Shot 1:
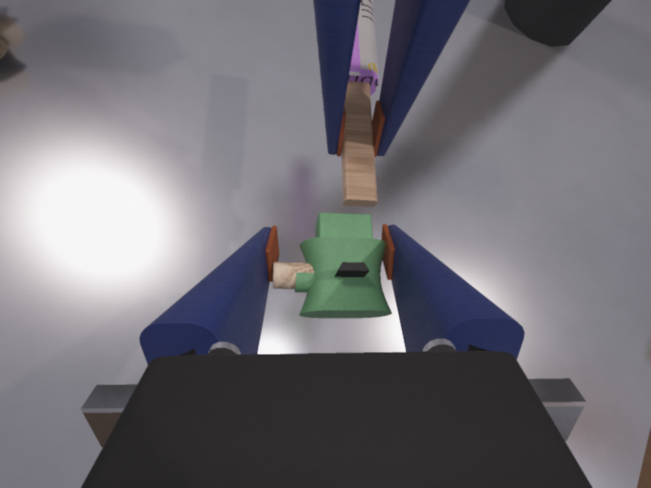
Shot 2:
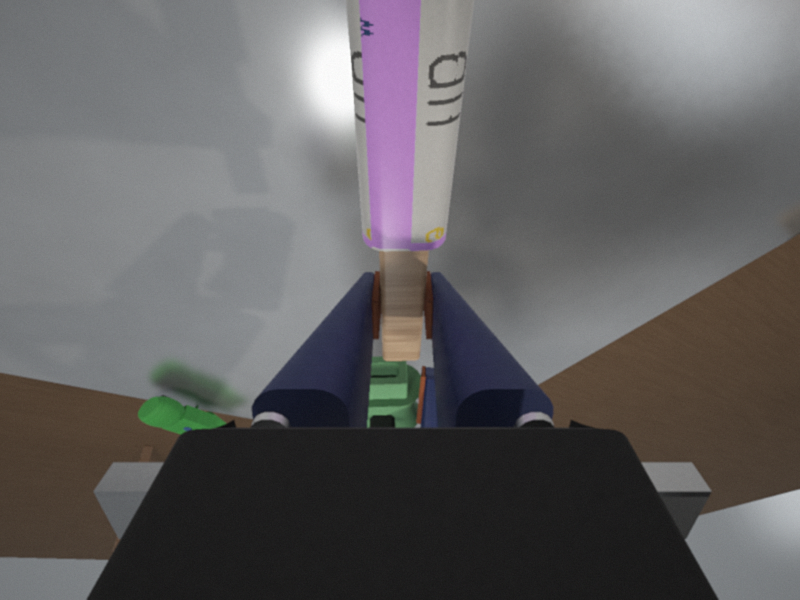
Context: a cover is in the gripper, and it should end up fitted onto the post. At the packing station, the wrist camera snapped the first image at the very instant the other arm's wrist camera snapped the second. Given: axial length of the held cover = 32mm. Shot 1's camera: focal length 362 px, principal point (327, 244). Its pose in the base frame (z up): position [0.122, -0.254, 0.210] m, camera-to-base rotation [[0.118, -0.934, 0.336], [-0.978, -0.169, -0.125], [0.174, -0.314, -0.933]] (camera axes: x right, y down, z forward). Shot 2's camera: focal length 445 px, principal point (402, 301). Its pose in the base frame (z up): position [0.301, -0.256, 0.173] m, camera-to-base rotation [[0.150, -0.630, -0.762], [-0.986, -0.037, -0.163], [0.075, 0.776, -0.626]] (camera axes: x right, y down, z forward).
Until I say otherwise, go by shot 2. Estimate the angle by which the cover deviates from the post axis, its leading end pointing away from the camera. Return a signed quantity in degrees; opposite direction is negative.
0
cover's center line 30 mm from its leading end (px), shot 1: (345, 307)
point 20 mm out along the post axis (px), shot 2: (400, 383)
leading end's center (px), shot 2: (380, 370)
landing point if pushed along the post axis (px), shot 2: (380, 358)
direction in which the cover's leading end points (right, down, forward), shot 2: [0.01, -0.64, -0.77]
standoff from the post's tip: 7.4 mm
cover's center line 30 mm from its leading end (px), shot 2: (382, 410)
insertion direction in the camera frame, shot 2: [0.02, -0.63, -0.77]
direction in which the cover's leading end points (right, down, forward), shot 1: [-0.02, -0.95, 0.33]
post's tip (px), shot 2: (401, 353)
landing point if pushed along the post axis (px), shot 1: (341, 200)
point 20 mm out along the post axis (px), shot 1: (362, 256)
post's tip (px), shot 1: (360, 203)
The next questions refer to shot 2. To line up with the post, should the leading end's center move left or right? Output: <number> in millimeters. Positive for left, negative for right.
-6.9
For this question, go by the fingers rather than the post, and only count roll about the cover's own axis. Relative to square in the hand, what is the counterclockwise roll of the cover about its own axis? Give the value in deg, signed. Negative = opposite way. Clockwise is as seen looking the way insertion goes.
-9
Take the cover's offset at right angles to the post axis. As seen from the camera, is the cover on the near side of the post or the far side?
near
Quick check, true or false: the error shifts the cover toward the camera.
True
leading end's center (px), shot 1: (342, 219)
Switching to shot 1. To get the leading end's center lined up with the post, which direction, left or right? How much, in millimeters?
right, 6.4 mm
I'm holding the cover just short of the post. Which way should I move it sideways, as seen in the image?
Right.
